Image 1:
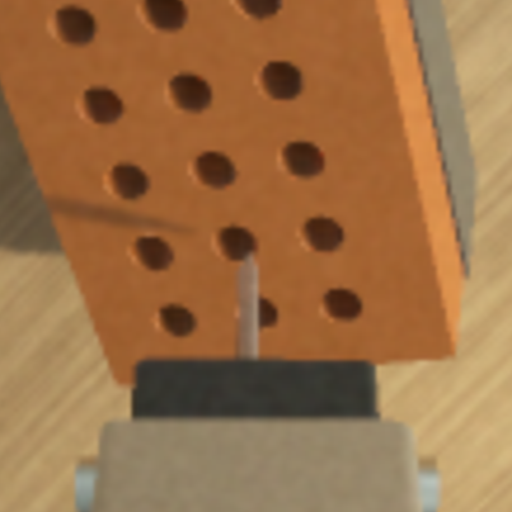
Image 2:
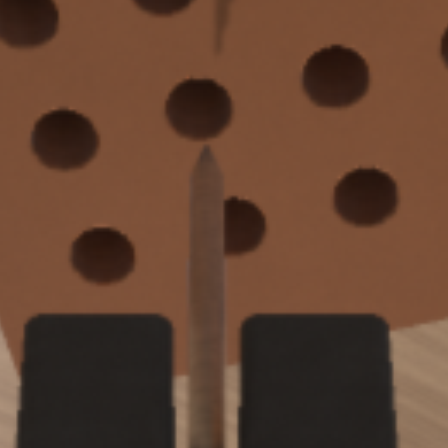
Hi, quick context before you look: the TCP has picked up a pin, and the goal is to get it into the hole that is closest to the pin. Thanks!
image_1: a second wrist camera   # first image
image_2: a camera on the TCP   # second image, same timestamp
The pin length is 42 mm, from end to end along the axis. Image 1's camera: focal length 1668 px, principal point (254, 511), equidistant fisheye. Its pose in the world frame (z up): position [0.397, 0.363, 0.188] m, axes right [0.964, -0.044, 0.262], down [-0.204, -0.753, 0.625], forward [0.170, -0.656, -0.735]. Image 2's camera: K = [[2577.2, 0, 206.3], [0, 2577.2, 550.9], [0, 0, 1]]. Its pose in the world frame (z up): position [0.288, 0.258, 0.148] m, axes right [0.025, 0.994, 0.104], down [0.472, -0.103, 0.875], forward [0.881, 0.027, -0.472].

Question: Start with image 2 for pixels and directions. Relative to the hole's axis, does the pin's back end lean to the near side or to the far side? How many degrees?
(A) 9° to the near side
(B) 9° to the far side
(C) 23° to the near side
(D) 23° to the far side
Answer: B

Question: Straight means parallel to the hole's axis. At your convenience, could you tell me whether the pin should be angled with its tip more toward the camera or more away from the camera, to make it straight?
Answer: Away

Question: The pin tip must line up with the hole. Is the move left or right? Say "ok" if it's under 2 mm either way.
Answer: ok

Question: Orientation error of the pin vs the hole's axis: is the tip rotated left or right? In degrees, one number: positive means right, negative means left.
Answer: 0

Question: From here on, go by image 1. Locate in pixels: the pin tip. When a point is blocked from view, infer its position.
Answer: (248, 254)

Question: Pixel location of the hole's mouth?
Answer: (235, 244)

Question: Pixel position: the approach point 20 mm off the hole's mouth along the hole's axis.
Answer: (203, 364)

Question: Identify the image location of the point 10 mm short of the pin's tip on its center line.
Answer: (247, 313)

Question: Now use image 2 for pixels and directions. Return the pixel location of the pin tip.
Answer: (206, 146)

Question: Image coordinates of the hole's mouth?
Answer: (198, 108)

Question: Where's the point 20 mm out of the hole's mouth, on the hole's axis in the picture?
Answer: (198, 258)

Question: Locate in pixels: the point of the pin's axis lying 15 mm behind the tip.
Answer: (206, 287)

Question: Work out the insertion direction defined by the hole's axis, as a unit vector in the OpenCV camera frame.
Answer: [0.00, -0.61, 0.79]

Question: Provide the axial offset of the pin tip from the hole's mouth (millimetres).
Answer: 2.2

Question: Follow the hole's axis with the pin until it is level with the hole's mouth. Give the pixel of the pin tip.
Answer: (206, 131)

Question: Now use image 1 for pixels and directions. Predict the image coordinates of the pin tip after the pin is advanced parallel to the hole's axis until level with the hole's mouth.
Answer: (251, 242)

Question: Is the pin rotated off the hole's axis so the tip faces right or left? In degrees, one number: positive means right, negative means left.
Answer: -9

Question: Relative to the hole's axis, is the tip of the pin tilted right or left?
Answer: left
